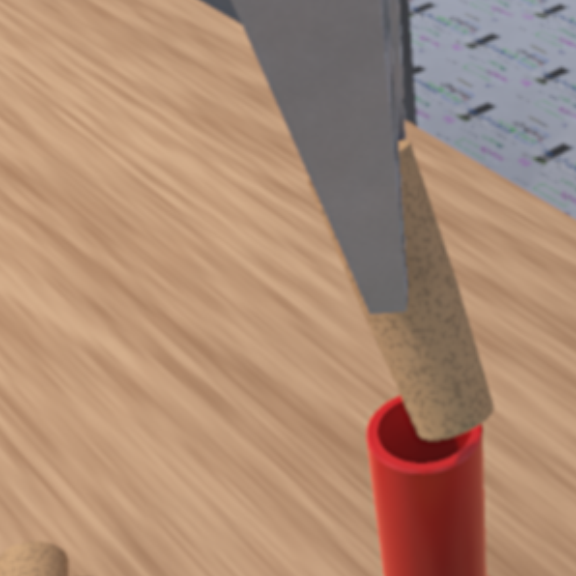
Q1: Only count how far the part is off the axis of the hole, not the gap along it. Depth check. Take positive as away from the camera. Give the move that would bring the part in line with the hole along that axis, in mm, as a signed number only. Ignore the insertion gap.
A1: +7
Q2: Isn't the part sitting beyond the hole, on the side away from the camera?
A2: No
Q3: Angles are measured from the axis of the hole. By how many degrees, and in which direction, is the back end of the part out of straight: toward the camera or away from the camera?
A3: 22.8°, away from the camera
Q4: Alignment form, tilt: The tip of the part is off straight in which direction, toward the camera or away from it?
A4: The tip is off straight by 22.8° toward the camera.
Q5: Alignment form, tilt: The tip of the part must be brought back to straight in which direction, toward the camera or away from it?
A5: The tip must be brought back 22.8° away from the camera.
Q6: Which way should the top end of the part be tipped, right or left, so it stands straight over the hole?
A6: It should be tipped right.
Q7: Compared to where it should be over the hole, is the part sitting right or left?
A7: right
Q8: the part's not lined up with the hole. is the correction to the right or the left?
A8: to the left
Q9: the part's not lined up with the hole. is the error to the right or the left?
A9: to the right
